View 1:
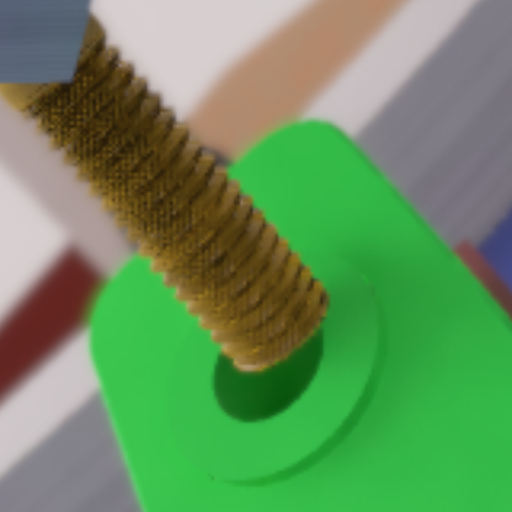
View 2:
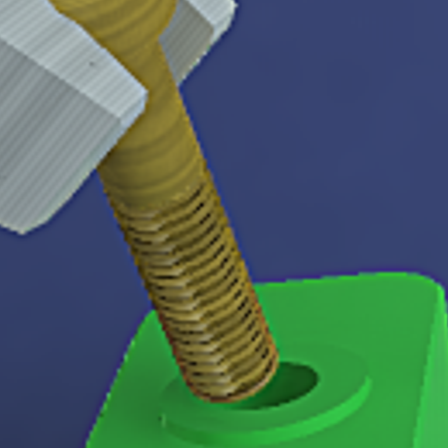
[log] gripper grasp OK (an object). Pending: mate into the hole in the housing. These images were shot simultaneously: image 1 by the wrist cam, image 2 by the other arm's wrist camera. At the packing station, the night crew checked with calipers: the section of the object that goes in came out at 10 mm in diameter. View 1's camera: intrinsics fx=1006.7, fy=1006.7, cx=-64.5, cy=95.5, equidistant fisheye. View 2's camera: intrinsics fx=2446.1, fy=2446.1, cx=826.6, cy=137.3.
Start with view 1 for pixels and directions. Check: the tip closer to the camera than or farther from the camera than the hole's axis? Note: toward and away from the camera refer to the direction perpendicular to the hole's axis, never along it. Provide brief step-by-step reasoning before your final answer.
View 1: tip at (284,331), hole at (266,360)
View 2: tip at (232,370), hole at (264,385)
Let g be the gap along the axis, d the offset away from view 1's camera, and s the offset downward in view 1
s ≈ -2.8 mm
In view 1 it looks 0.4 mm out along the axis: 0.69 g + 0.72 d + 0.02 s = 0.4
In view 2 it looks 2.2 mm out along the axis: 0.91 g - 0.41 d + 0.03 s = 2.2
Solving: g = 2.0 mm, d = -1.2 mm
=> closer
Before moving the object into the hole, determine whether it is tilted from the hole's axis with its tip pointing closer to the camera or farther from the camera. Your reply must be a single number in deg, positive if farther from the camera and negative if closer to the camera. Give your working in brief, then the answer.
If it were straight, the object would be seen about 44° from end-on
It's seen about 66° from end-on
Its rear end leans 66 - 44 = 22° farther from the camera, so its tip points closer to the camera
=> -22
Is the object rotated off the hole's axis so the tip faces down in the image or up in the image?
down
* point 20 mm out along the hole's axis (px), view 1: (117,244)
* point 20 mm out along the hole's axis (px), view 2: (235,208)
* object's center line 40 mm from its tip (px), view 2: (119,85)
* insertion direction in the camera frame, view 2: [0.07, 0.94, 0.34]
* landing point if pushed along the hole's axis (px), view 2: (235,386)
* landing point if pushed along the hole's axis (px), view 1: (296,341)
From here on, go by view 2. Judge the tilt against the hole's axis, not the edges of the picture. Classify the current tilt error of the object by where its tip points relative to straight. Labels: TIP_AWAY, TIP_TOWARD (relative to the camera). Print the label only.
TIP_AWAY
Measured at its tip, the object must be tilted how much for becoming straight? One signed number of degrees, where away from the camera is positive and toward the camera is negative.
-21°
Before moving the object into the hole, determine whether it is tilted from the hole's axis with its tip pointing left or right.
right
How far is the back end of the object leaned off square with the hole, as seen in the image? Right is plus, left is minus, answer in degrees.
-8°
